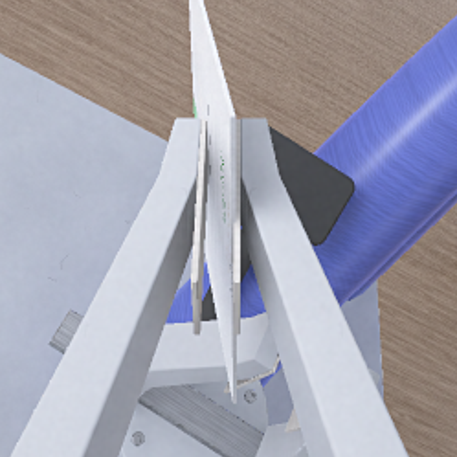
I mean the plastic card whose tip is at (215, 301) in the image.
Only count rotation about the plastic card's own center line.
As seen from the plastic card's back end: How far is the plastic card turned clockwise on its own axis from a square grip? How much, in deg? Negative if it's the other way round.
-11

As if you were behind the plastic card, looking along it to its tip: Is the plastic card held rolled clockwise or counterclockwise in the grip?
counterclockwise

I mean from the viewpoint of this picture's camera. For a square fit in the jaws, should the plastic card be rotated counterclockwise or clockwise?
clockwise

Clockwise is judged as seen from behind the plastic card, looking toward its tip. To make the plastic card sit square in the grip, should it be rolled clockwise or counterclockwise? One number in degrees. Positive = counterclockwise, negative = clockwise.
-11
